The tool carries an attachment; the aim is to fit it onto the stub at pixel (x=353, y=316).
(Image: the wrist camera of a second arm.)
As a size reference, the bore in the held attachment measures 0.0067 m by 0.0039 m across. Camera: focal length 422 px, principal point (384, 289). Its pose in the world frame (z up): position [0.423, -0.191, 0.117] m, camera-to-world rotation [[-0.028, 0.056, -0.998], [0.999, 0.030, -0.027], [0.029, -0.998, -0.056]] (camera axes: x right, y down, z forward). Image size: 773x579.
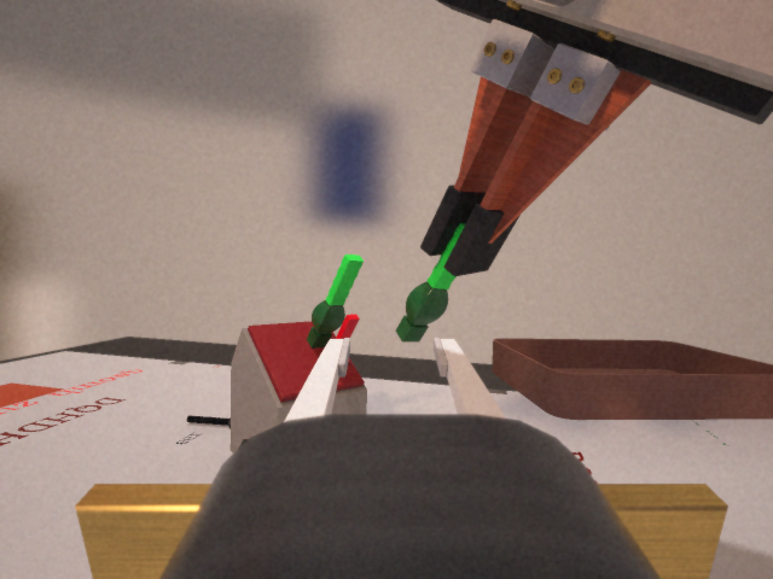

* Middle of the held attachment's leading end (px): (407, 336)
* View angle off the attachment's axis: 56°
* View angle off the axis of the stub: 55°
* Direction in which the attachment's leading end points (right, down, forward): [-0.40, 0.77, 0.49]
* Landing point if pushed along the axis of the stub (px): (396, 355)
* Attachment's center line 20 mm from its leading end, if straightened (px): (425, 305)
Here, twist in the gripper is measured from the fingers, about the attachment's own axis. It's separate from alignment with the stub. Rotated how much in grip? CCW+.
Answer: -15°
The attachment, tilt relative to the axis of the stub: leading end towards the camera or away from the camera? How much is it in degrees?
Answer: 0°
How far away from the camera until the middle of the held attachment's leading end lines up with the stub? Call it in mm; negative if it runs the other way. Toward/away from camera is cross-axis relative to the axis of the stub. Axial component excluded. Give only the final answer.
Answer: 12.2
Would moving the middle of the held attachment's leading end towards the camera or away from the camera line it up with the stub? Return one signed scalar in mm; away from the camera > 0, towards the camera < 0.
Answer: 12.2
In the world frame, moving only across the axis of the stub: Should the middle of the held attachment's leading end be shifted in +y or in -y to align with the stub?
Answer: -y
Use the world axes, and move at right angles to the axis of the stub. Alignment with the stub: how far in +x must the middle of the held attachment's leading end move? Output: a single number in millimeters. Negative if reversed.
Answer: -11.9
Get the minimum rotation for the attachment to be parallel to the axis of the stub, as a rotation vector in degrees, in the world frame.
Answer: [0, 0, 0]
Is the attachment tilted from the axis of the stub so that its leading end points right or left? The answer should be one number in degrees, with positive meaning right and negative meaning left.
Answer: 0
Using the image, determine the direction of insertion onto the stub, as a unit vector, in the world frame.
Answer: [-0.44, -0.38, -0.81]
